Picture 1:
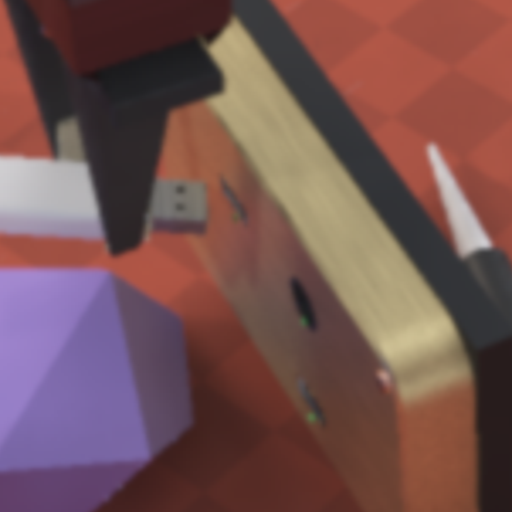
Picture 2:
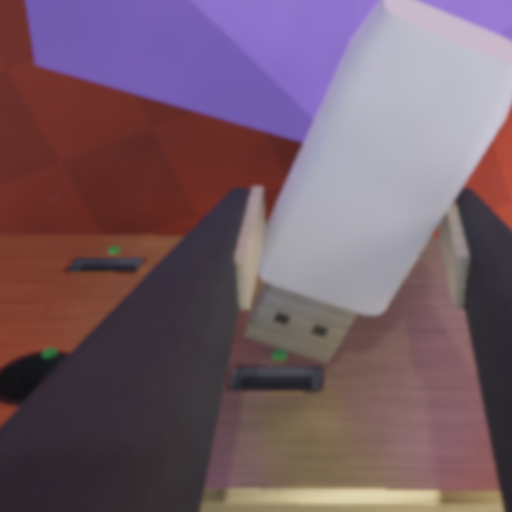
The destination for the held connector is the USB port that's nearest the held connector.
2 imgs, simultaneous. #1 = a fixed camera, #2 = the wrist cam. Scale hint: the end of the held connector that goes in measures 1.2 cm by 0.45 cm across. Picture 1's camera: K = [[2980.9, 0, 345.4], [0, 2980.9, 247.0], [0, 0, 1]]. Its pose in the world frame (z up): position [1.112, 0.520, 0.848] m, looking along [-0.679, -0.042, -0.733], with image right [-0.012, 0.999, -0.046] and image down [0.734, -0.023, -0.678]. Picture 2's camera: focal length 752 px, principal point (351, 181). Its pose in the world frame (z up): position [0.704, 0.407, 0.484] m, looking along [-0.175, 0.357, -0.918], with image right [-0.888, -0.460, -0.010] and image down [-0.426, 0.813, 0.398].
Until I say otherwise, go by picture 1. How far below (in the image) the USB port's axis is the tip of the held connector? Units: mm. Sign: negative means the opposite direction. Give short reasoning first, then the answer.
Tip at (206, 208), USB port at (233, 200)
Gap along the axis ≈ 5.6 mm
Pushed straight in, it lands at (230, 199)
Its miss has a component of 2.1 px toward the top of the picture
Scale that way ≈ 4.79 px/mm
Offset = 2.1 / 4.79 = 0.4 mm
=> -0.4
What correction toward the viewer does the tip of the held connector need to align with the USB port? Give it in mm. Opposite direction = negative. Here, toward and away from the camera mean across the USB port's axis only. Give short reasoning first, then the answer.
Picture 1: tip at (206, 208), USB port at (233, 200)
Picture 2: tip at (288, 339), USB port at (275, 378)
Let g be the gap along the axis, d the offset away from picture 1's camera, and s the offset downward in picture 1
s ≈ -0.4 mm
In picture 1 it looks 6.0 mm out along the axis: 0.97 g + 0.25 d = 6.0
In picture 2 it looks 1.9 mm across the axis (right is positive): 0.76 d - 0.65 s = 1.9
Solving: g = 5.6 mm, d = 2.2 mm
=> 2.2
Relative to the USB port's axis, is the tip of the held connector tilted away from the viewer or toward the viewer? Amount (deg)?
Toward, 7°
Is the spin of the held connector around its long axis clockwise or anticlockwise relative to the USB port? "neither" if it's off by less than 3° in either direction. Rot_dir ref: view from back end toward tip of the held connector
neither
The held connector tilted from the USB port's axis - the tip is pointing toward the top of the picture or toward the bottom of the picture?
Down
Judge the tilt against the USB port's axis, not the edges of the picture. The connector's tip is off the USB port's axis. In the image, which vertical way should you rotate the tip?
Up
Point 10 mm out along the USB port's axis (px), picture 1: (190, 217)
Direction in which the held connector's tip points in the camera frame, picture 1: [0.99, 0.07, 0.16]
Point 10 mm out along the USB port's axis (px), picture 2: (272, 317)
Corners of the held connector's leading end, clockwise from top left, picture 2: (248, 313), (330, 339), (327, 364), (243, 338)
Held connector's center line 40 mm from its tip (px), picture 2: (414, 104)
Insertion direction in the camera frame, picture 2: [0.00, 0.92, 0.40]
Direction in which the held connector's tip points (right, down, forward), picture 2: [-0.38, 0.74, 0.55]
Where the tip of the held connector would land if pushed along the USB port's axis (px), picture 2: (289, 372)
